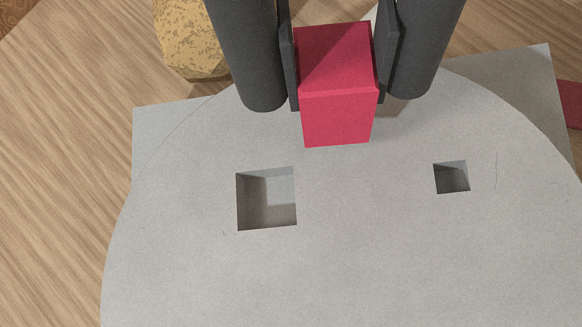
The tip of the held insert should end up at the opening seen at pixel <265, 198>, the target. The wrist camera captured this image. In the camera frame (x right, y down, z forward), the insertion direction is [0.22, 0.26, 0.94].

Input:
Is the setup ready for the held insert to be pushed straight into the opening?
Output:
Not yet. Tilt the held insert's tail end 9° to the left, pivoting on its leading end. Shift the held insert 23.1 mm to the left and 20.8 mm toward the bottom of the picture. Then slide it straight in.

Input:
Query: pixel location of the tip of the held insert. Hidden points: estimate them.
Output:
(333,116)

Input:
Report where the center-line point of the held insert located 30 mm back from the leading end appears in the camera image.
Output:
(334,69)

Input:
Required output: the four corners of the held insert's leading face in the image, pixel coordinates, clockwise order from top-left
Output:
(303,94), (358,88), (364,140), (308,145)

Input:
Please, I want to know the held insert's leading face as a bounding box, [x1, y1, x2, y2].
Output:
[303, 88, 364, 145]

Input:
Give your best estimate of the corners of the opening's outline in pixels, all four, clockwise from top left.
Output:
(235,172), (292,165), (296,225), (237,231)

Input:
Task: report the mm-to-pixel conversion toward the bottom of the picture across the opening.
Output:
3.2

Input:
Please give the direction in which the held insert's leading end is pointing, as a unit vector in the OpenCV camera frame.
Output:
[0.07, 0.28, 0.96]

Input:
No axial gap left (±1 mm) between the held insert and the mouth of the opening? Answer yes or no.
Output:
No

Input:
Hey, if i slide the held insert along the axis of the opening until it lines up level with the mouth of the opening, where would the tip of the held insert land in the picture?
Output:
(338,128)

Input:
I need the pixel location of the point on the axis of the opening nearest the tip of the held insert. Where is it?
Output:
(255,190)
